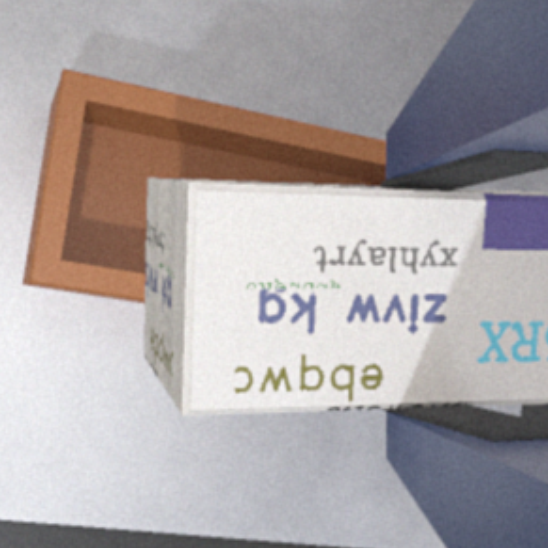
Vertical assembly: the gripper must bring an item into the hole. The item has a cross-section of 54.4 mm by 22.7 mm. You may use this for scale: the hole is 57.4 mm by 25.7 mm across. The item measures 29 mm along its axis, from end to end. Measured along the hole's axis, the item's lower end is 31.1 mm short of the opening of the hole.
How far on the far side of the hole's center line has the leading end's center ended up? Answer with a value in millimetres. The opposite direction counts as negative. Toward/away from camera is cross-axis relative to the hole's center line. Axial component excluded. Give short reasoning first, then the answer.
Leading end at [346, 270], hole at [246, 212]
Gap along the axis ≈ 31.1 mm
Pushed straight in, it lands at [275, 275]
Its miss has a component of 16.7 px to the far side
Scale that way ≈ 5.7 px/mm
Offset = 16.7 / 5.7 = 2.9 mm
Final answer: 2.9
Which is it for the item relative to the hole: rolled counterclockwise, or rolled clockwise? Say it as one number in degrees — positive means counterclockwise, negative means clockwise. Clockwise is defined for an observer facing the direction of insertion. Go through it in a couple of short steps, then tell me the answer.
Across its leading end, its midline runs from [342, 347] to [350, 190]
Matched to the hole, that would run from [331, 346] to [362, 192]
So it's rolled about 9° counterclockwise
Final answer: 9
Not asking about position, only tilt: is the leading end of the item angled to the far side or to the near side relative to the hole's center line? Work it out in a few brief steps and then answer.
Leading end at [346, 270]
20 mm back along its center line: [409, 290]
If it were straight, that would be at [414, 265]
The difference has a component of 8.9 px to the near side
At about 8.04 px/mm, that's 8.9 / 8.04 = 1.1 mm
Its tail end leans asin(1.1 / 20) = 3° that way, so its leading end points to the far side
Final answer: far side
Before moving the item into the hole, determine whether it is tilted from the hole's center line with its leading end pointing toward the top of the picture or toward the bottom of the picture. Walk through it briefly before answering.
Leading end at [346, 270]
20 mm back along its center line: [409, 290]
If it were straight, that would be at [414, 265]
The difference has a component of 23.7 px toward the bottom of the picture
At about 8.81 px/mm, that's 23.7 / 8.81 = 2.7 mm
Its tail end leans asin(2.7 / 20) = 8° that way, so its leading end points toward the top of the picture
Final answer: up
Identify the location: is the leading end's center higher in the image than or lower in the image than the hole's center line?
lower
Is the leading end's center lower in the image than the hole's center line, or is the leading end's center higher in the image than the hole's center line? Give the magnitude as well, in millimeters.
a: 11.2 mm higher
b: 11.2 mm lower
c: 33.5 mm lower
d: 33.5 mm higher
b
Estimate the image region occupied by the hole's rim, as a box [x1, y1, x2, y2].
[60, 100, 411, 314]
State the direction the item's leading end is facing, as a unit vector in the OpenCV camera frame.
[-0.26, -0.14, 0.96]
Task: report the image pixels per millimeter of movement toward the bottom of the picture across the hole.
6.0
